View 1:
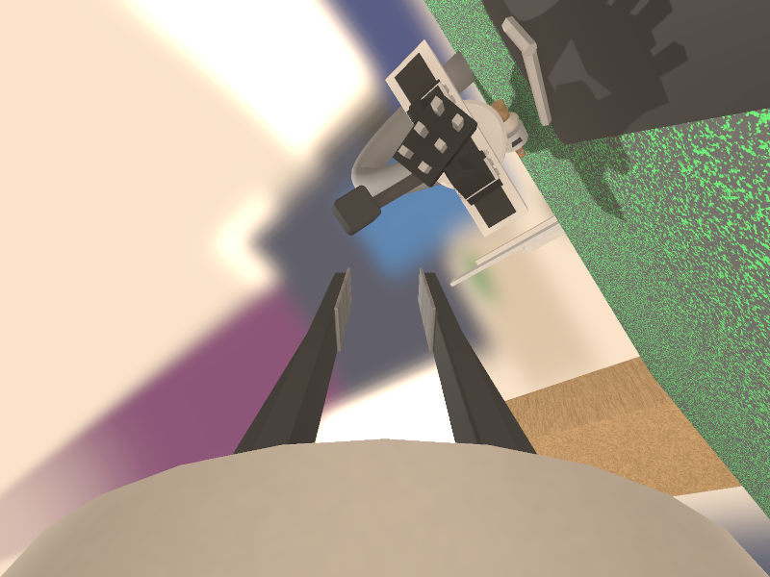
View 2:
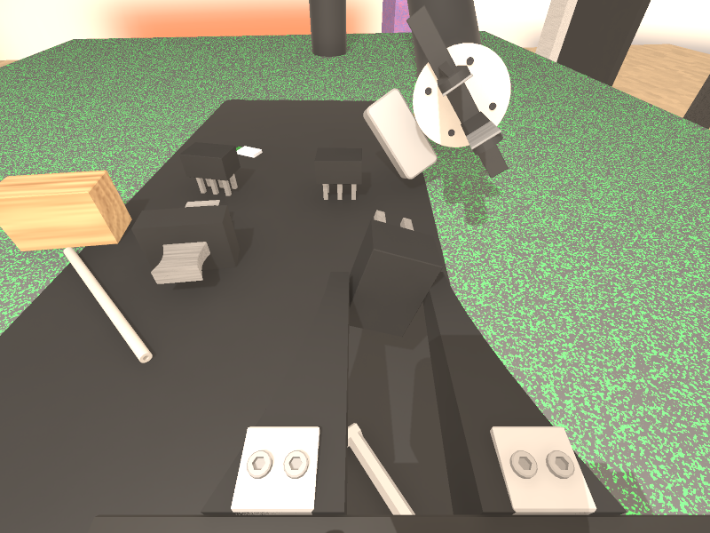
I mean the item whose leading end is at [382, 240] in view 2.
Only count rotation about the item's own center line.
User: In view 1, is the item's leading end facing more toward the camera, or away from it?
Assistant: toward
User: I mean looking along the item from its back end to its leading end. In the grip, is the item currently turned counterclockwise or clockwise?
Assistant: clockwise
